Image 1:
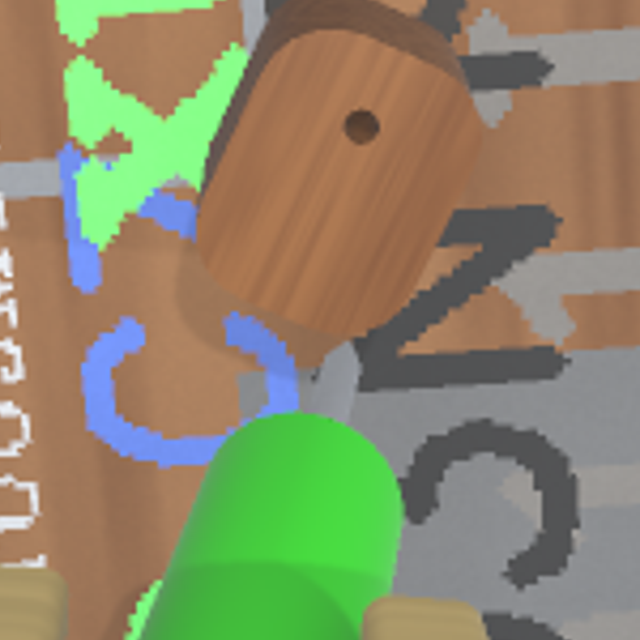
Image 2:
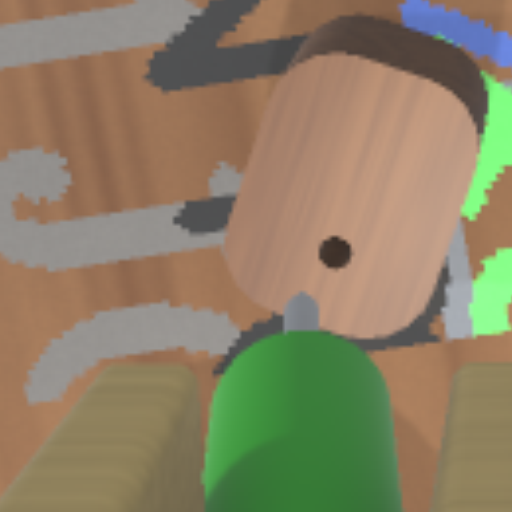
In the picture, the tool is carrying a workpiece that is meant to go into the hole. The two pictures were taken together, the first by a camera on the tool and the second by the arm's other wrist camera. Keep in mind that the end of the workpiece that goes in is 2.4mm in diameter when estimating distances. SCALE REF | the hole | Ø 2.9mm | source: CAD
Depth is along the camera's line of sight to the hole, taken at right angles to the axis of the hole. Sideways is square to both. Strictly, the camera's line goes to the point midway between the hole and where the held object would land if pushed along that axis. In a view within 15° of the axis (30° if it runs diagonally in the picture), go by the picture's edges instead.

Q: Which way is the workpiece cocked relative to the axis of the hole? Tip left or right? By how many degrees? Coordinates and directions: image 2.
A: 8° left
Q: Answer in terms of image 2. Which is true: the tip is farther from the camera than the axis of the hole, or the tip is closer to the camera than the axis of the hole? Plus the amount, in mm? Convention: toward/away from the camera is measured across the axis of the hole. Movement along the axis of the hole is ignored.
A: 6.6 mm closer
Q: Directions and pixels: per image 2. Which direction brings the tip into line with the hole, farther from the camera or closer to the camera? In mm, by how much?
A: 6.6 mm farther
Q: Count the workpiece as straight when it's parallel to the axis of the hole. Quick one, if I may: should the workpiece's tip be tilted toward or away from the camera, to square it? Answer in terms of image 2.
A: Toward
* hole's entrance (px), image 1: (361, 127)
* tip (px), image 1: (348, 343)
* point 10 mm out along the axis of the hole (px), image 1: (366, 166)
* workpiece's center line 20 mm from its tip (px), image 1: (306, 490)
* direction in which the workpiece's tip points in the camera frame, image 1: [0.18, -0.20, 0.96]
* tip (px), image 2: (301, 293)
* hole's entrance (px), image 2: (335, 252)
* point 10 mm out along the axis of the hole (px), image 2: (319, 294)
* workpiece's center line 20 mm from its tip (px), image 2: (301, 404)
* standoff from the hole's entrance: 27.3 mm
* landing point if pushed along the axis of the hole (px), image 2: (349, 179)
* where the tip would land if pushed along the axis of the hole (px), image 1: (337, 204)
